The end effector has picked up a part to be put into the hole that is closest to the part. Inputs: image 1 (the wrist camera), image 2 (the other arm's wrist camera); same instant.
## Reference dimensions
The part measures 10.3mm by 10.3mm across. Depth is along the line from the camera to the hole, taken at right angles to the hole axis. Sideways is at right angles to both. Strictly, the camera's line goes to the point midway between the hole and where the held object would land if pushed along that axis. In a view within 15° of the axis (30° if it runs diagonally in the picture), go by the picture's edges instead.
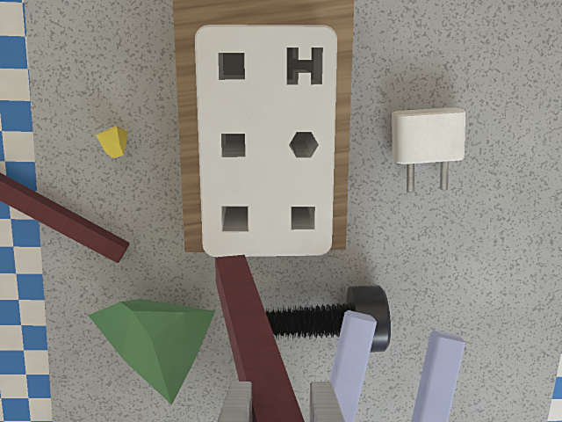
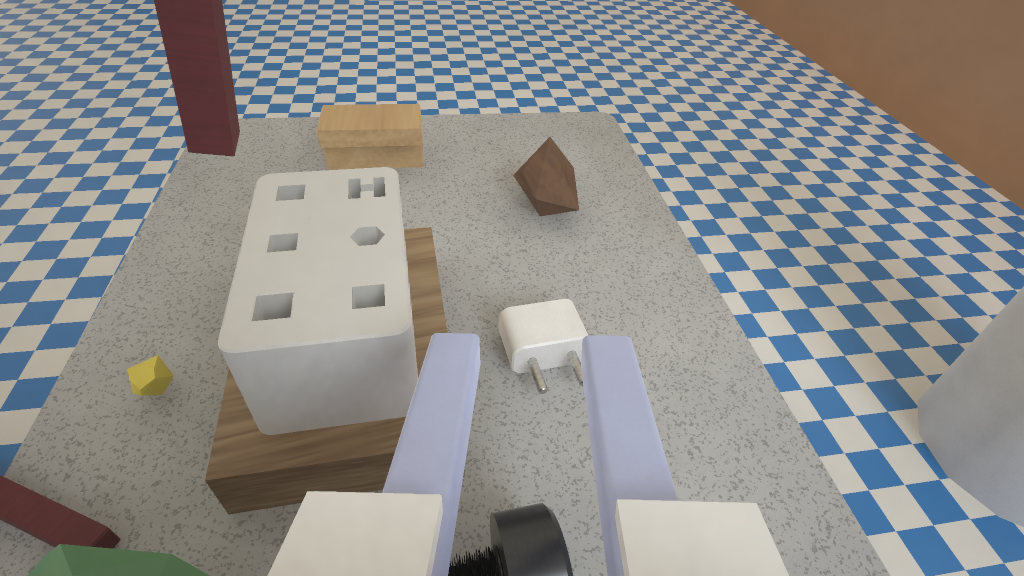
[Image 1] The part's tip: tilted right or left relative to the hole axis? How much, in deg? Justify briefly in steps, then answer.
Tip at (229, 267)
50 mm back along its center line: (255, 356)
If it were straight, that would be at (222, 337)
The difference has a component of 35.4 px right
At about 3.73 px/mm, that's 35.4 / 3.73 = 9.5 mm
Its back end leans asin(9.5 / 50) = 11° that way, so its tip points left
Answer: Left, 11°
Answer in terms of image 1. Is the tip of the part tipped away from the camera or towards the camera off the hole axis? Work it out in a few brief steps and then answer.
Tip at (229, 267)
50 mm back along its center line: (255, 356)
If it were straight, that would be at (222, 337)
The difference has a component of 17.8 px away from the camera
At about 3.36 px/mm, that's 17.8 / 3.36 = 5.3 mm
Its back end leans asin(5.3 / 50) = 6° that way, so its tip points towards the camera
Answer: Towards
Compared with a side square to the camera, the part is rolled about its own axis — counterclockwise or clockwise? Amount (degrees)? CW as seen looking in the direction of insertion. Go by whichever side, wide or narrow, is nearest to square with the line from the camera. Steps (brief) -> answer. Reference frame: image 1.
Across its tip, its midline runs from (217, 269) to (242, 266)
Square to the camera, that would run from (217, 271) to (242, 264)
So it's rolled about 13° clockwise
Answer: Clockwise, 13°
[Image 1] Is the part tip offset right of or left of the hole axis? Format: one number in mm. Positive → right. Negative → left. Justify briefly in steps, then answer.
Tip at (229, 267), hole at (234, 219)
Gap along the axis ≈ 58.5 mm
Pushed straight in, it lands at (234, 219)
Its miss has a component of 0.1 px right
Scale that way ≈ 2.25 px/mm
Offset = 0.1 / 2.25 = 0.0 mm
Answer: 0.0
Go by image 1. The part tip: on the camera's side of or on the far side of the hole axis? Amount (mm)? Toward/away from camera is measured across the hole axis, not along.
Far side, 0.2 mm
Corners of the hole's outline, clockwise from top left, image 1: (221, 206), (247, 206), (248, 231), (222, 231)
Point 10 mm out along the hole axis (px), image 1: (234, 225)
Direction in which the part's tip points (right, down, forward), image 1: [-0.22, -0.39, 0.89]
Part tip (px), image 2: (215, 143)
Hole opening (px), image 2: (272, 305)
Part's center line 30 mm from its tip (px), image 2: (194, 27)
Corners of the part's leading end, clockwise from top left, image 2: (198, 131), (236, 135), (232, 156), (192, 152)
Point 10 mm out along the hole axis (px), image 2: (264, 283)
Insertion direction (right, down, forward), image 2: [-0.05, 0.72, 0.69]
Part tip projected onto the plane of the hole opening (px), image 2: (272, 306)
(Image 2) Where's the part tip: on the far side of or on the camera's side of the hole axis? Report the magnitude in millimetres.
Camera's side, 0.2 mm
